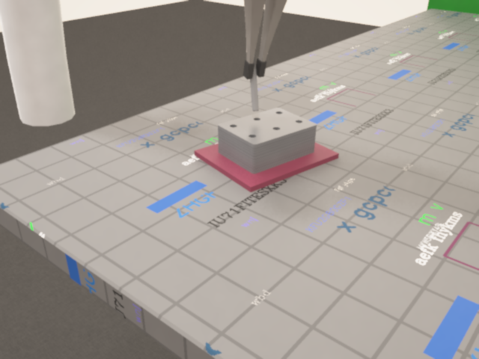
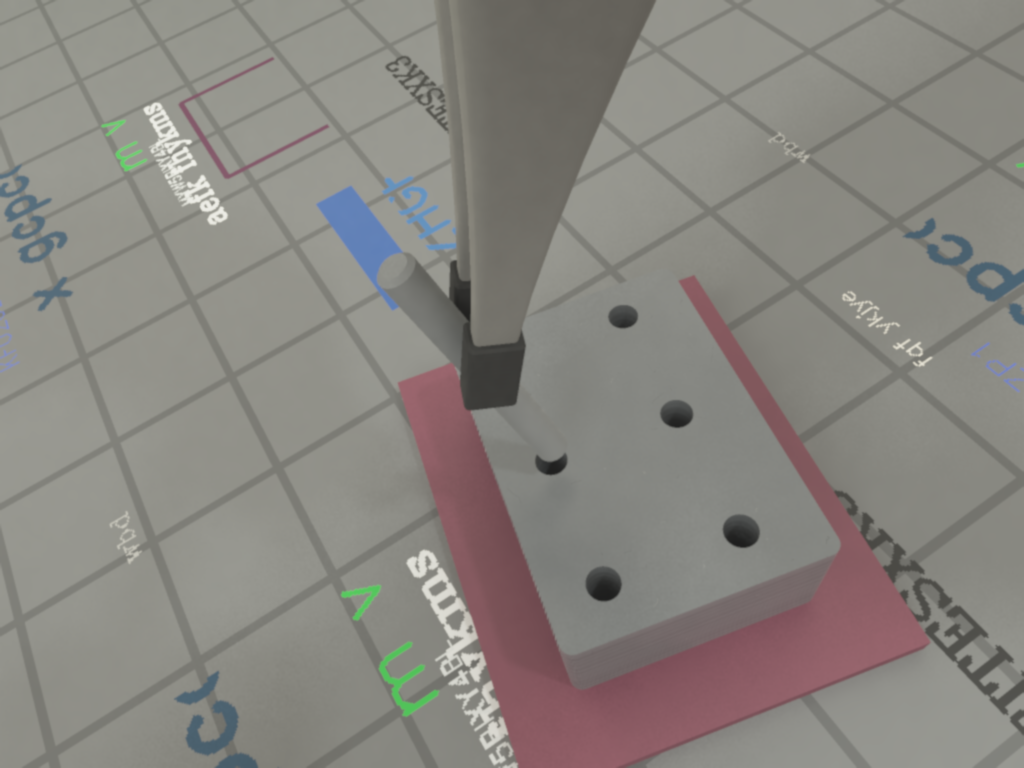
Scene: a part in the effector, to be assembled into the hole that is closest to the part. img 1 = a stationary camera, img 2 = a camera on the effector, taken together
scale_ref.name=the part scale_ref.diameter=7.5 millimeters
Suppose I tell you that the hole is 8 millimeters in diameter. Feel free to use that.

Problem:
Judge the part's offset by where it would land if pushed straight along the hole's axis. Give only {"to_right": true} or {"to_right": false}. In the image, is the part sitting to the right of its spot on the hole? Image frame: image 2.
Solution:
{"to_right": true}
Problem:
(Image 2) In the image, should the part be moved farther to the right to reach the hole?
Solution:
No
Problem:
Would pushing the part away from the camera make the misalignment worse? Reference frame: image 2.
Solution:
No
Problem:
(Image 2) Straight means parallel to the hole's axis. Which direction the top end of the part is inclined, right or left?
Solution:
It is inclined to the left.
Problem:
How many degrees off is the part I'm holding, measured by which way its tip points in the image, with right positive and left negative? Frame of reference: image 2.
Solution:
17.2°
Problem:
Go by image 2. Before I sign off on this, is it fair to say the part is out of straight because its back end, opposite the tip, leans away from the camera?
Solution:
Yes
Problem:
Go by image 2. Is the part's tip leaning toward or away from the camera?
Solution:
It's leaning toward the camera.
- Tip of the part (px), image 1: (255, 111)
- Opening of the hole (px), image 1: (257, 119)
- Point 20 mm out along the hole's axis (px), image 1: (257, 102)
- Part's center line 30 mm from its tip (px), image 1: (253, 83)
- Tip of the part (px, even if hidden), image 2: (554, 448)
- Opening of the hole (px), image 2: (551, 460)
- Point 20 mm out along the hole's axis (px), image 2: (542, 419)
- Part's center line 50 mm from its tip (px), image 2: (448, 329)
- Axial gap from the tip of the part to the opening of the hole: 10.5 mm
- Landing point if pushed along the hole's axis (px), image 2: (558, 468)
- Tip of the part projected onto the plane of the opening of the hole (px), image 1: (255, 119)
